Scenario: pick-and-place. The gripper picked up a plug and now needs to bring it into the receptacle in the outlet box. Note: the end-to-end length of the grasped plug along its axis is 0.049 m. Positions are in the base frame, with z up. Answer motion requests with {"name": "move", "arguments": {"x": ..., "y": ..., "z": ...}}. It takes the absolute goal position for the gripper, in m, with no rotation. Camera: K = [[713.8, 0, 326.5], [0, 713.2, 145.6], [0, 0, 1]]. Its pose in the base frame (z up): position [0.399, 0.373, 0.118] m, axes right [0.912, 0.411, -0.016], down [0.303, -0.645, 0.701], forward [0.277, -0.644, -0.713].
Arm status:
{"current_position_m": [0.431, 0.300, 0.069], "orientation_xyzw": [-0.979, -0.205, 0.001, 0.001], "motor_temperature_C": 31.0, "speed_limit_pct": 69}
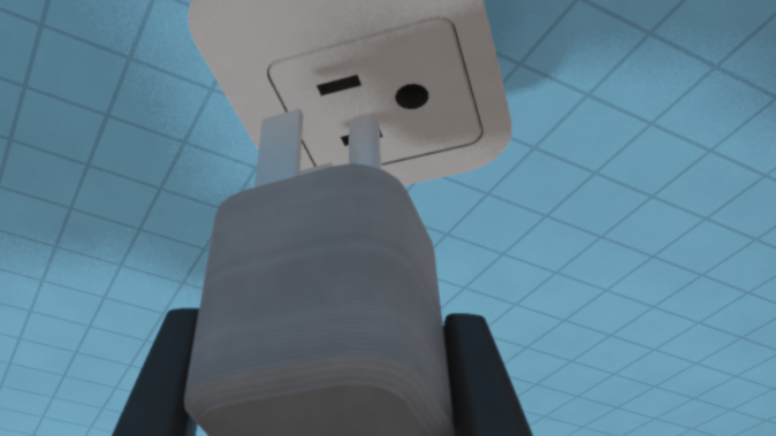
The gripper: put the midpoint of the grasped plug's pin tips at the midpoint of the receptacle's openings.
{"name": "move", "arguments": {"x": 0.440, "y": 0.300, "z": 0.058}}
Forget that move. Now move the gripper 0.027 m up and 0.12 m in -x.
{"name": "move", "arguments": {"x": 0.311, "y": 0.300, "z": 0.096}}
